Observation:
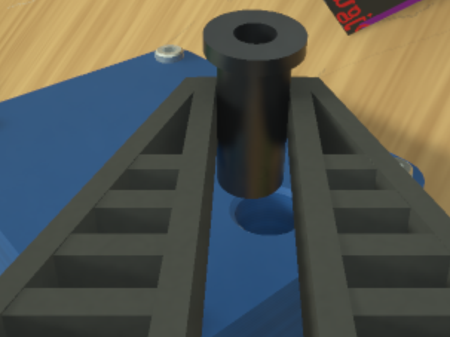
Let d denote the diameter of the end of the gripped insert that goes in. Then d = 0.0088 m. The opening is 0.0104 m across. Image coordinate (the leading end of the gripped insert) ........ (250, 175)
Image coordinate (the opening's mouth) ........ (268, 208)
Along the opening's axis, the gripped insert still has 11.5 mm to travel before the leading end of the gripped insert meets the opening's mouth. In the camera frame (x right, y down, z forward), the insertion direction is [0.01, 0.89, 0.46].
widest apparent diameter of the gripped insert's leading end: 67 px
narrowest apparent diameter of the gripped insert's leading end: 45 px
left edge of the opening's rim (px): (234, 208)
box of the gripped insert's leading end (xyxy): [216, 154, 283, 199]
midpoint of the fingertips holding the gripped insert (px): (252, 105)
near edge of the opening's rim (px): (269, 231)
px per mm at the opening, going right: 6.6
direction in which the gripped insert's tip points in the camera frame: [-0.03, 0.83, 0.55]
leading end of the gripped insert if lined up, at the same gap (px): (269, 144)
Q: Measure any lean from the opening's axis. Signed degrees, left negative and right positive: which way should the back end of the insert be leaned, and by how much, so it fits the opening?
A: -2°
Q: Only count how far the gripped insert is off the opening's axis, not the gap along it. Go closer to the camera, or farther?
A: Farther.
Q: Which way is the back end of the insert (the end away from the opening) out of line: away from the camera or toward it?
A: Toward it
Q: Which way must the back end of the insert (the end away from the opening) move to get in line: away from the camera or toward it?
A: Away from the camera
